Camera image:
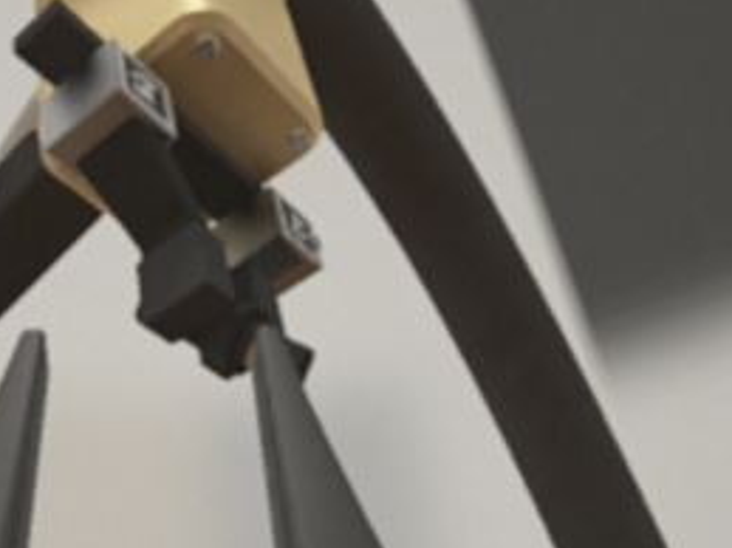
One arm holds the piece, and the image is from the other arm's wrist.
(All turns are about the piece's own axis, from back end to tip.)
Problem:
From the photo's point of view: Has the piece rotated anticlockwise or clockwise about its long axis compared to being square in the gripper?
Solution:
Anticlockwise
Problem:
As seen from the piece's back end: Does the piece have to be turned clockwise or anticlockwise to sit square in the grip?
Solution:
Anticlockwise
